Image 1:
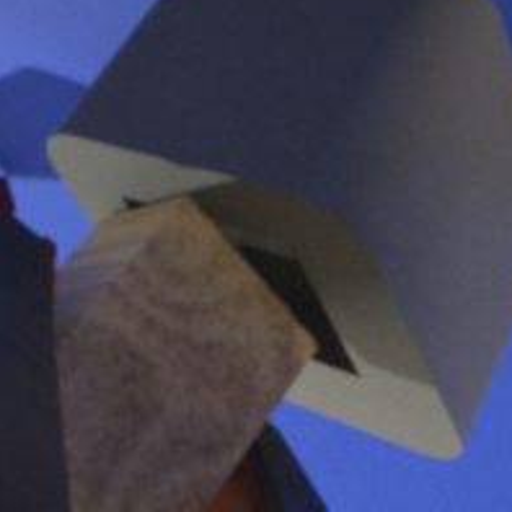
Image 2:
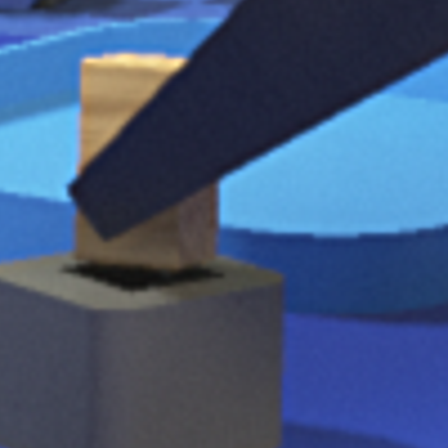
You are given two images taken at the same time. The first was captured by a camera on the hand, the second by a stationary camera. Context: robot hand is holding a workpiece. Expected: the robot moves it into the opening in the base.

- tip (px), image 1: (206, 274)
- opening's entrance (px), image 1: (238, 285)
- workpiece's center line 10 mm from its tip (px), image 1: (132, 366)
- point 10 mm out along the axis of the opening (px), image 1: (177, 387)
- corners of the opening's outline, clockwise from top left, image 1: (120, 195), (290, 245), (361, 378), (196, 317)
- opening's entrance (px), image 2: (141, 272)
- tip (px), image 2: (145, 260)
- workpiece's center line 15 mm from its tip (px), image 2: (150, 156)
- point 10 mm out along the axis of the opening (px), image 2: (142, 203)
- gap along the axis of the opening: 1.1 mm
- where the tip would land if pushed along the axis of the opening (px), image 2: (145, 267)
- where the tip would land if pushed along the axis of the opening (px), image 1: (212, 264)
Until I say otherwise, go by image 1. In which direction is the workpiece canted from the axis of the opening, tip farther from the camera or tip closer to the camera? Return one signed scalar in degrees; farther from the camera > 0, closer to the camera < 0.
2
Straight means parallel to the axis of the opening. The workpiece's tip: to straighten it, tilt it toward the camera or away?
Toward, by 2°.
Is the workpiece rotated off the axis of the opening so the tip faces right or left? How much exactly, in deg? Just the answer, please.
6° right
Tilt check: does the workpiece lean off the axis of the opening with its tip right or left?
right
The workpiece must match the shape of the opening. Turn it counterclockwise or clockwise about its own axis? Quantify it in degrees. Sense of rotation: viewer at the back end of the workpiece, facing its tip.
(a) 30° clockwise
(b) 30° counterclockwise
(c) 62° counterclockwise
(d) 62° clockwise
a
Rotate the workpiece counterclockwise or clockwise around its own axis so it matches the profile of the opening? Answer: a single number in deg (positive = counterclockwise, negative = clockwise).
-30
